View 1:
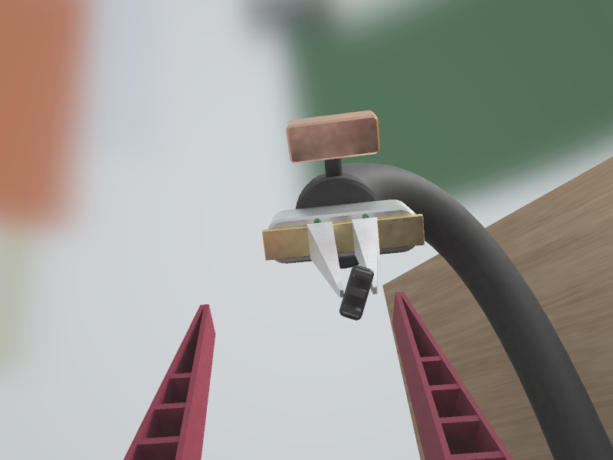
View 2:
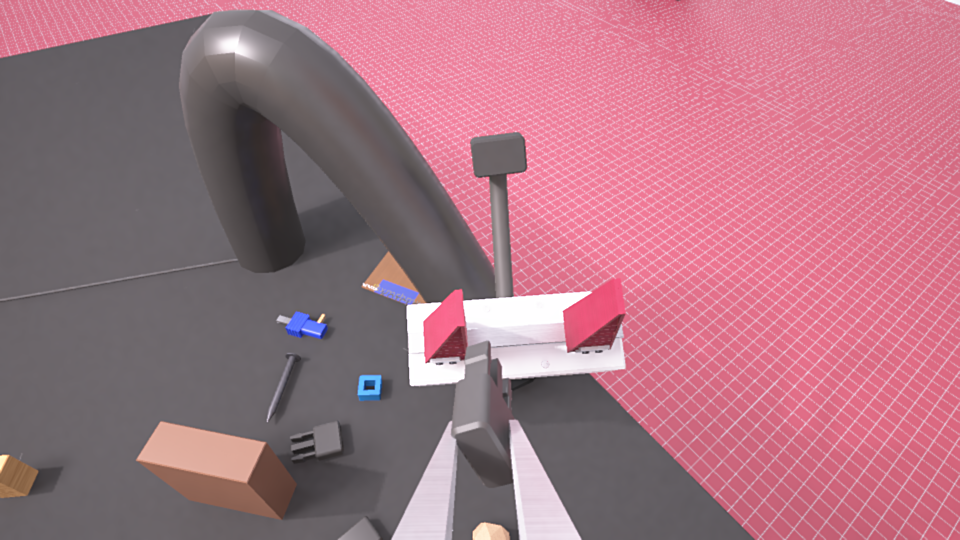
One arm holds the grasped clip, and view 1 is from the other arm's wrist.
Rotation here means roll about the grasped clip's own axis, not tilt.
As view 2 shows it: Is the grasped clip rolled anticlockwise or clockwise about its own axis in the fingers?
Anticlockwise

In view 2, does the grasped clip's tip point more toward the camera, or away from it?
Away

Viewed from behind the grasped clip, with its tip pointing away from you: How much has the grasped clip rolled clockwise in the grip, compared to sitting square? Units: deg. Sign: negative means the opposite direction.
-23
